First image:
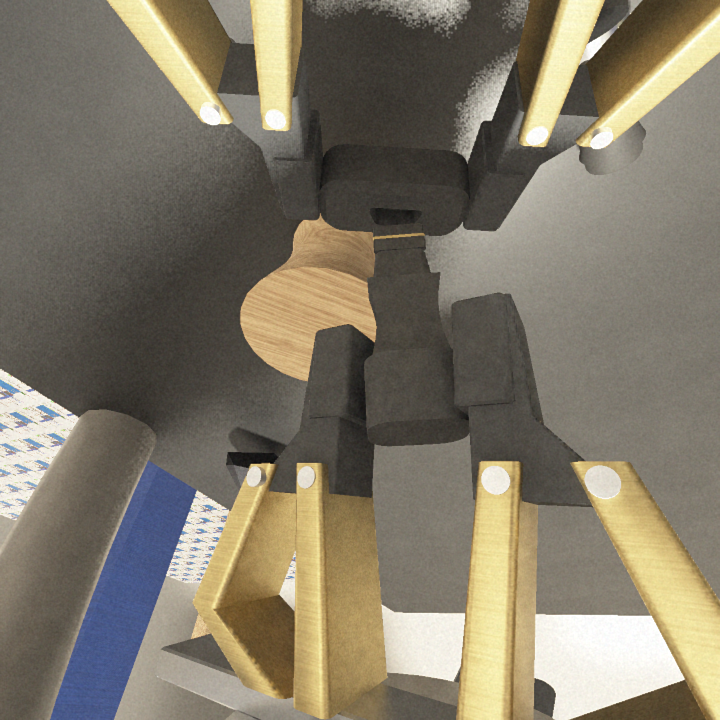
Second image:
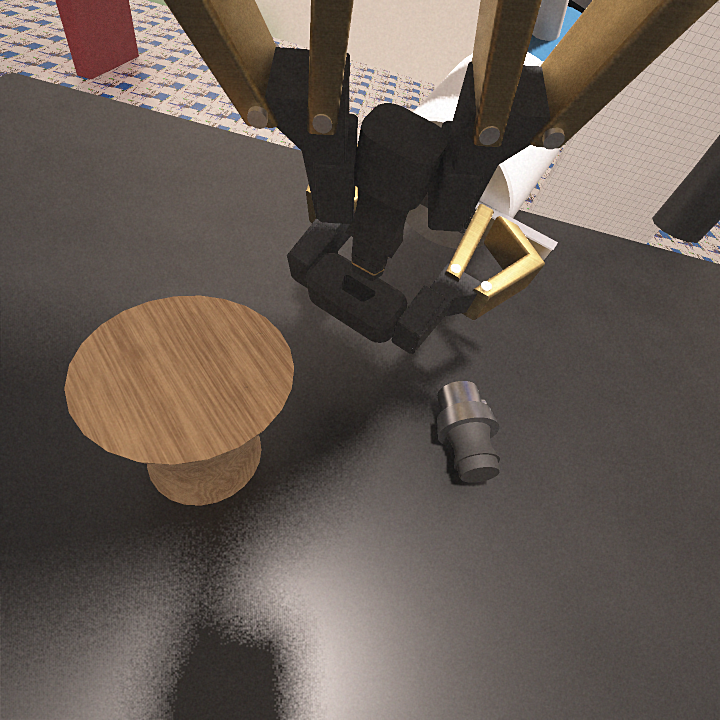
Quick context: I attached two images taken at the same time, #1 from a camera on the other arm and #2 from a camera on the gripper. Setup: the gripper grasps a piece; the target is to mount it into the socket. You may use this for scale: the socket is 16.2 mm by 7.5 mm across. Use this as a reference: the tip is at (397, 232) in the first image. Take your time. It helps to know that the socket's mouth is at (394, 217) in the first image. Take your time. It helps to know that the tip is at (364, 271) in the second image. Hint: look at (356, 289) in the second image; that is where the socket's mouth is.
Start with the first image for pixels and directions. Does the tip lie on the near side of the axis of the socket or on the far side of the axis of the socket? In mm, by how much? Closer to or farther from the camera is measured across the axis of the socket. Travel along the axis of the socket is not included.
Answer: near side, 4 mm
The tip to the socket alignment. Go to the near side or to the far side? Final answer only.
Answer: far side
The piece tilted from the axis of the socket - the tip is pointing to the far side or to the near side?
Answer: far side
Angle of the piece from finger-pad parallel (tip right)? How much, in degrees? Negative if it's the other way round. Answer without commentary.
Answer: -8
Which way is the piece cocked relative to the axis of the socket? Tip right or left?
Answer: left
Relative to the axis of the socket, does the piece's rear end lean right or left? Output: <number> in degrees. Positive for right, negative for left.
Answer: +5
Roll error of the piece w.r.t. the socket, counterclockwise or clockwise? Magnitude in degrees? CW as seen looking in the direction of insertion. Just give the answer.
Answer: counterclockwise, 6°
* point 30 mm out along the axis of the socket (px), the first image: (392, 303)
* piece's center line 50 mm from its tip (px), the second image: (395, 166)
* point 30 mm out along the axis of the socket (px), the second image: (358, 244)
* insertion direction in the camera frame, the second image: [-0.03, 0.36, 0.93]
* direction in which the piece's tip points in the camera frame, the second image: [-0.17, 0.41, 0.90]
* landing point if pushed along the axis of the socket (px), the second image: (363, 282)
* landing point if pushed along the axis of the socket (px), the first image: (397, 208)
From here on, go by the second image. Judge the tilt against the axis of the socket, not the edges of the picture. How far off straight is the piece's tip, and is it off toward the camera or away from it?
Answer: 4°, toward the camera
